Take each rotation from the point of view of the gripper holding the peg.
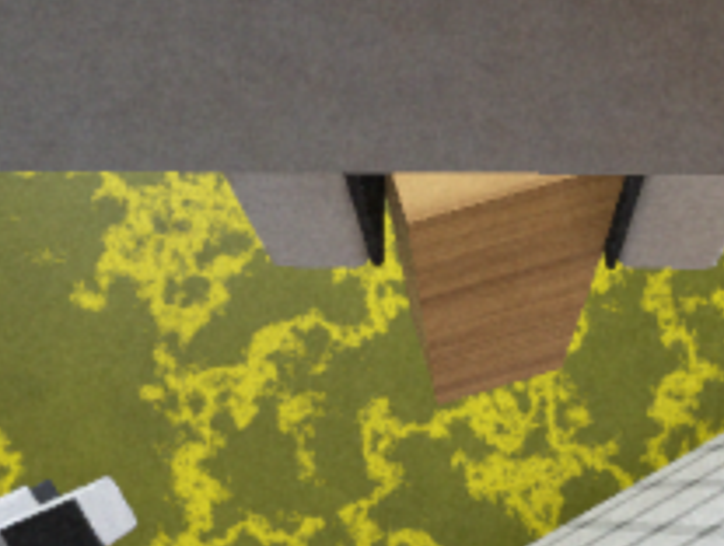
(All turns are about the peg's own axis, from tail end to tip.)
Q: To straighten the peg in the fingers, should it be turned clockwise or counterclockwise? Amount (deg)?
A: clockwise, 17 degrees
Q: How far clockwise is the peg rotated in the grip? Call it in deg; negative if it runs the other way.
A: -17
